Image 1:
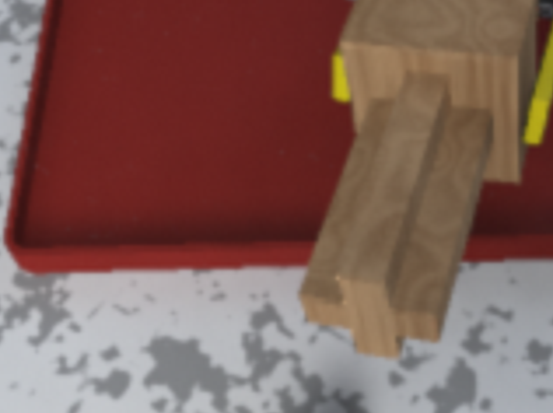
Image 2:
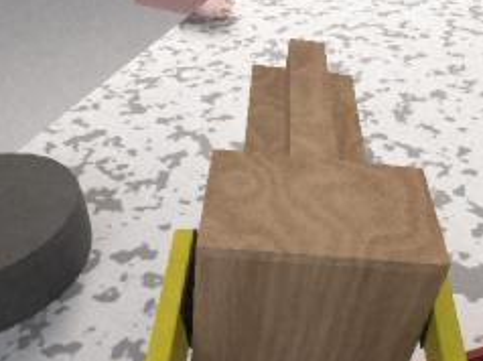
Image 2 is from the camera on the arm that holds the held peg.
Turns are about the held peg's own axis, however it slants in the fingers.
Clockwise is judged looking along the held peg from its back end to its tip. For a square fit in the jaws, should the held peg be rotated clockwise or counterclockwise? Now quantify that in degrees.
Counterclockwise, 8°
